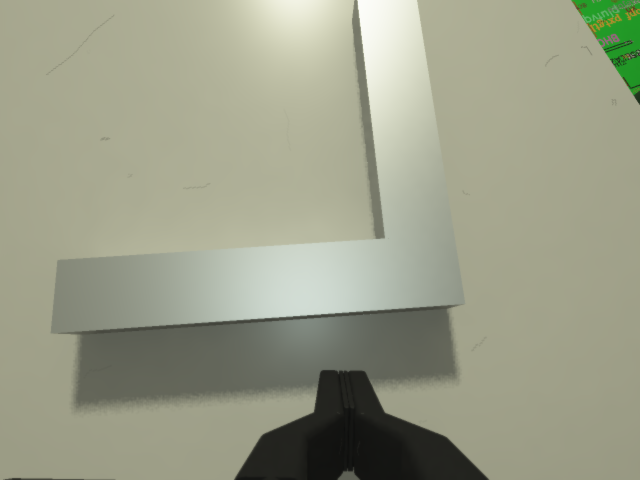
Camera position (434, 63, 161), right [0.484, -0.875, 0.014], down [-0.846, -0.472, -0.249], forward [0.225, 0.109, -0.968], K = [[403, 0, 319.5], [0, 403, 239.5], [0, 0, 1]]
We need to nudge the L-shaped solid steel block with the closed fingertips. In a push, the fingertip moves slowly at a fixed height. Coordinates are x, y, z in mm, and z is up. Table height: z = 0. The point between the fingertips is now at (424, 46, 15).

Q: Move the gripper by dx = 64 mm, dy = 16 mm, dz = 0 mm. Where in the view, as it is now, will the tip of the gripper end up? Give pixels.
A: (385, 217)

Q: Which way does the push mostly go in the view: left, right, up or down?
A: up

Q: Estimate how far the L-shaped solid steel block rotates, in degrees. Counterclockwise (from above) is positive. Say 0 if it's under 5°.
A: 12
